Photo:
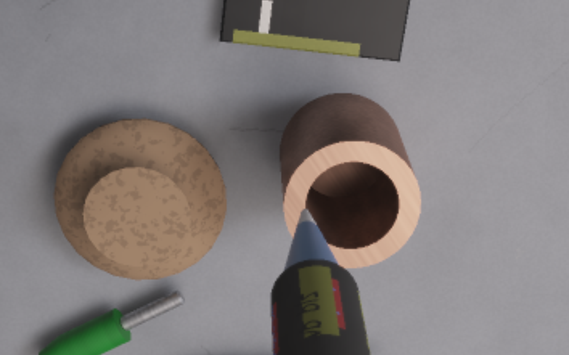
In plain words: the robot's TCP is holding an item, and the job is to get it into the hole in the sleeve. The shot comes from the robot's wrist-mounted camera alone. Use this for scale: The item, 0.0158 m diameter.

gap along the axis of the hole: 20.8 mm
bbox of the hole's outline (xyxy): [305, 161, 399, 249]
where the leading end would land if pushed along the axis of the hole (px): [300, 176]
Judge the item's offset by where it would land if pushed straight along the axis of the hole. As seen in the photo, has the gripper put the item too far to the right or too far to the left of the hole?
It has put it too far to the left.
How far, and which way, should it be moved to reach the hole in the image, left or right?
10.2 mm right
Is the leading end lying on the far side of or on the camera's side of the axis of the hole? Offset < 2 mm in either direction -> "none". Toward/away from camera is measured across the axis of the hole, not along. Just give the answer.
camera's side
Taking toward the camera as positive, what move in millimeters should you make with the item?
-8.9 mm
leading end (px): [304, 212]
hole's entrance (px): [352, 206]
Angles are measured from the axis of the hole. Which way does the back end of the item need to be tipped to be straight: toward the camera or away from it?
The back end needs to be tipped toward the camera.
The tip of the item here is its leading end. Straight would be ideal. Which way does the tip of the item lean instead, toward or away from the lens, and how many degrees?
Toward the lens, 2°
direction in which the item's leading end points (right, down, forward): [0.00, -0.45, 0.89]
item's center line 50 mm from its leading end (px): [319, 335]
